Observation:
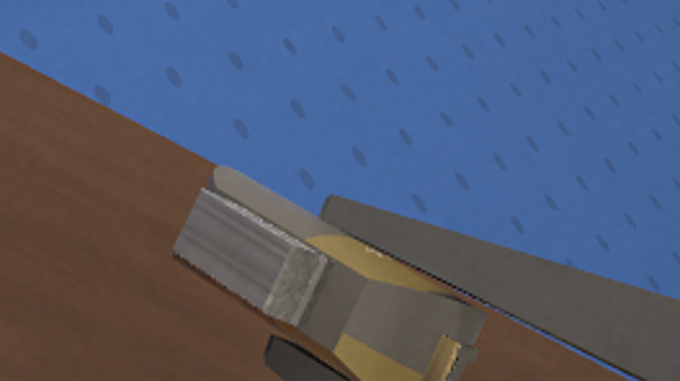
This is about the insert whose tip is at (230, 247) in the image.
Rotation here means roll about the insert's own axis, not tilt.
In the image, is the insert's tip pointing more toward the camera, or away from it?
toward
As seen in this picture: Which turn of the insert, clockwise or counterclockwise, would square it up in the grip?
counterclockwise
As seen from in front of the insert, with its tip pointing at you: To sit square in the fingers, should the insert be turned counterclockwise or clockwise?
counterclockwise
